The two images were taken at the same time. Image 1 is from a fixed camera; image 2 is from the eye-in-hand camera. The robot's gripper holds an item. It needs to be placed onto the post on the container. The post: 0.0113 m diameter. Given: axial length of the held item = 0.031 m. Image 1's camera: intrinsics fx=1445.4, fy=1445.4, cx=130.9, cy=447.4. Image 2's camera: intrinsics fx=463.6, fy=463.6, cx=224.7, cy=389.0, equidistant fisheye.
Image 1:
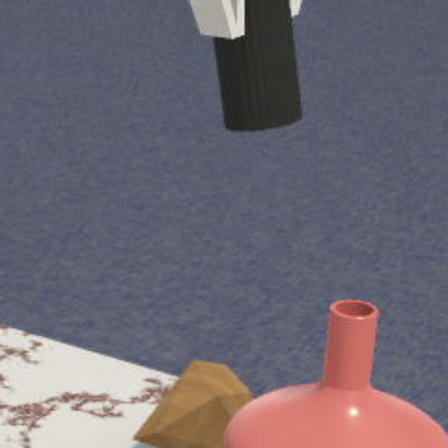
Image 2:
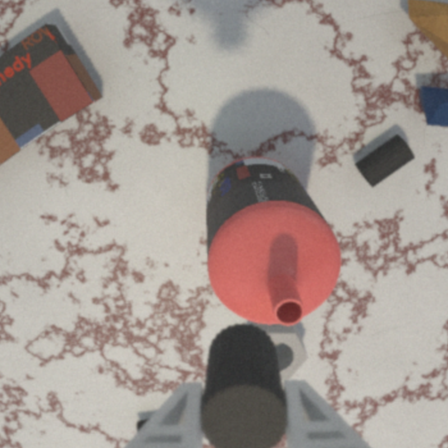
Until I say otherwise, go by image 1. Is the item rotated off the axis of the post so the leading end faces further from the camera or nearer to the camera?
Nearer
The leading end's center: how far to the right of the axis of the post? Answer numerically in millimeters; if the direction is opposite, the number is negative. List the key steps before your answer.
Leading end at (263, 121), post at (354, 308)
Gap along the axis ≈ 45.5 mm
Pushed straight on, it lands at (248, 313)
Its miss has a component of 105.0 px to the left
Scale that way ≈ 4.27 px/mm
Offset = 105.0 / 4.27 = 24.6 mm
Final answer: -24.6
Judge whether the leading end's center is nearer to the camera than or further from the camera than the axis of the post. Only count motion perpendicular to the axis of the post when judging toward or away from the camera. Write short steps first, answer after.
Image 1: leading end at (263, 121), post at (354, 308)
Image 2: leading end at (242, 354), post at (289, 312)
Let g be the gap along the axis, d the offset away from image 1's camera, and s the offset to the right in image 1
s ≈ -24.6 mm
In image 1 it looks 38.4 mm out along the axis: 0.92 g + 0.38 d + 0.01 s = 38.4
In image 2 it looks -14.2 mm across the axis (right is positive): 0.97 d + 0.24 s = -14.2
Solving: g = 45.5 mm, d = -8.6 mm
Final answer: Nearer
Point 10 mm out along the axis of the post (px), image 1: (359, 269)
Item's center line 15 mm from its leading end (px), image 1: (255, 52)
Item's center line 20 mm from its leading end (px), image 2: (243, 395)
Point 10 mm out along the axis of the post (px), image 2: (293, 328)
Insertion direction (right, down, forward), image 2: [-0.04, -0.66, 0.75]
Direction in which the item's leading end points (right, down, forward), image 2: [0.02, -0.50, 0.87]
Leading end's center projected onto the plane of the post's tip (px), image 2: (232, 272)
